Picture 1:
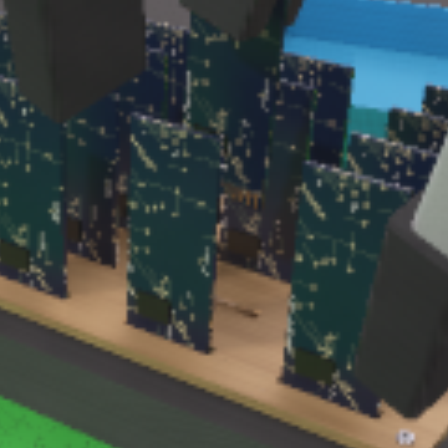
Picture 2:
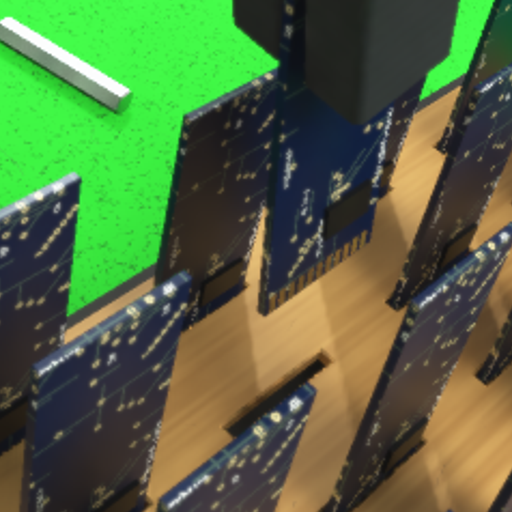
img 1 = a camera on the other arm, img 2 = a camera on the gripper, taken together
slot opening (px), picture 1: (214, 300)
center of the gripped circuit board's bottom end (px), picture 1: (221, 193)
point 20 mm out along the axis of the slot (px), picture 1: (219, 230)
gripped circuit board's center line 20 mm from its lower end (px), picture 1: (228, 118)
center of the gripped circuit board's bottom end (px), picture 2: (315, 276)
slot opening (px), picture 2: (279, 391)
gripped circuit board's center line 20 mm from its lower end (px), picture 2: (327, 183)
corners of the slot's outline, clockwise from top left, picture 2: (222, 425), (320, 349), (332, 360), (234, 437)
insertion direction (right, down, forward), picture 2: [-0.19, 0.73, 0.65]
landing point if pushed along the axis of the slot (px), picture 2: (279, 390)
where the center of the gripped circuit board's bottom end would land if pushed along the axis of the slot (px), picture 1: (214, 300)
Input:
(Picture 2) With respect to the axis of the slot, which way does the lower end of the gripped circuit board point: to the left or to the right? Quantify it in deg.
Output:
6.7 deg right
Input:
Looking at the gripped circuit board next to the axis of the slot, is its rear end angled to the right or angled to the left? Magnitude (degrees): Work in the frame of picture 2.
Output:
6.7 deg left
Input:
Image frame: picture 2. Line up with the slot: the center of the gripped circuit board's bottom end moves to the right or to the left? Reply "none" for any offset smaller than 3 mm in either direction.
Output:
none
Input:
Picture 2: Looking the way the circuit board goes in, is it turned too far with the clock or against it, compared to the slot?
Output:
With it
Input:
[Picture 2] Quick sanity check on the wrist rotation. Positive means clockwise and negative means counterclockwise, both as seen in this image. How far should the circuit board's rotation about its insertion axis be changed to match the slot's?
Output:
-1.9°
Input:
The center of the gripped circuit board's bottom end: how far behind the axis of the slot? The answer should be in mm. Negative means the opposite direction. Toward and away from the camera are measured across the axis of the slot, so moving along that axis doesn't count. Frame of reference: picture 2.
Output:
0.2
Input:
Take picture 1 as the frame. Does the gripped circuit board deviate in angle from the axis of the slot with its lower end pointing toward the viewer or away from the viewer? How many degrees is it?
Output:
6.8 deg away
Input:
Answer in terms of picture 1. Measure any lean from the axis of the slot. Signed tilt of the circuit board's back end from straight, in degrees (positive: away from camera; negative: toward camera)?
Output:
-6.8°
